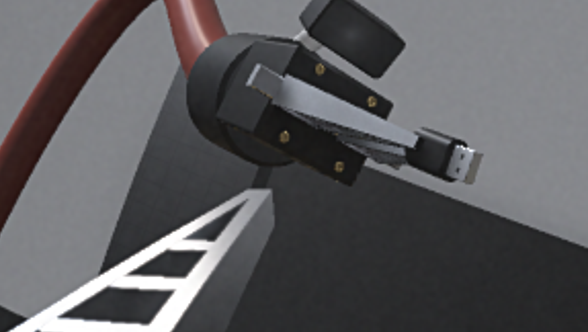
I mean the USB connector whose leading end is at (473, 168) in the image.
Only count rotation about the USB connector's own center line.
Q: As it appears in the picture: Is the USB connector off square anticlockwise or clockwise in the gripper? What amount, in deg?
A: 11° anticlockwise
